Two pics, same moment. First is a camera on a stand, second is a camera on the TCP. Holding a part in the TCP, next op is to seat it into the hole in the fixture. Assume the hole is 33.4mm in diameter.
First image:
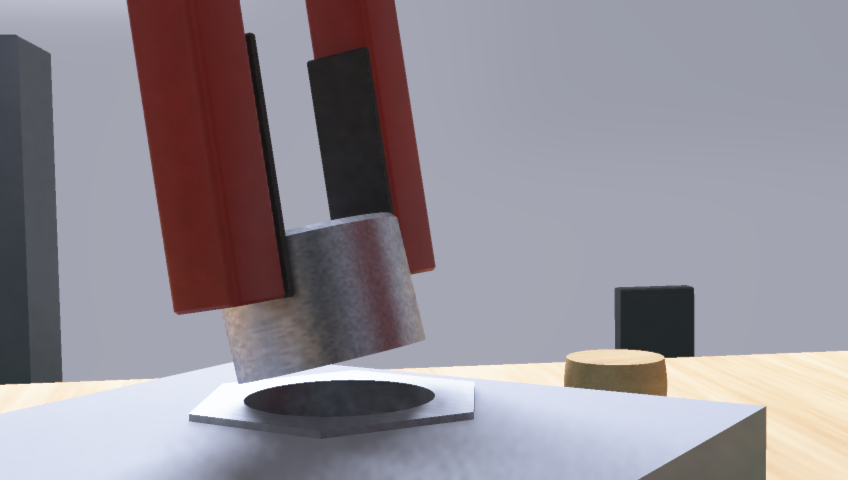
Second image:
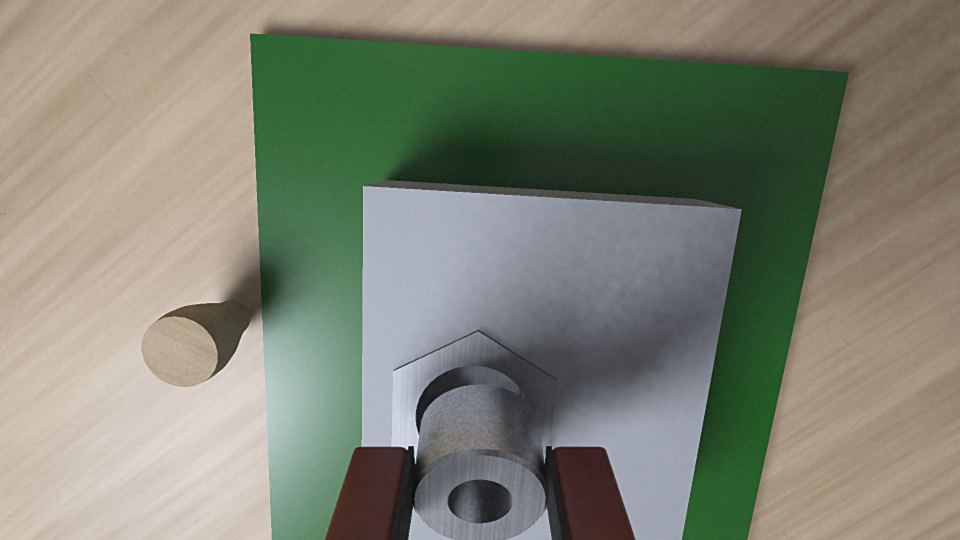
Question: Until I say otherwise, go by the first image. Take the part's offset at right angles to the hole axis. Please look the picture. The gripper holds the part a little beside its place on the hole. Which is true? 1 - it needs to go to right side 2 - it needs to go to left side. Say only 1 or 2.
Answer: 1
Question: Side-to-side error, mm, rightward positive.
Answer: -1 mm
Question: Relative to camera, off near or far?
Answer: Near
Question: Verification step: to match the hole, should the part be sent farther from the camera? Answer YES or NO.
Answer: YES
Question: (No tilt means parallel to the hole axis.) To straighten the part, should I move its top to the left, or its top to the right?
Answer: Top to the right
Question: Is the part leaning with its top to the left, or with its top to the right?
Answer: Top to the left
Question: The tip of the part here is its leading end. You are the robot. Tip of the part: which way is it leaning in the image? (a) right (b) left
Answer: a
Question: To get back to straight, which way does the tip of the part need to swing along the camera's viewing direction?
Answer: Away from the camera
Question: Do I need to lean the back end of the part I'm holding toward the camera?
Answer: Yes.
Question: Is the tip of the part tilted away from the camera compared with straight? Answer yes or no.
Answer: no
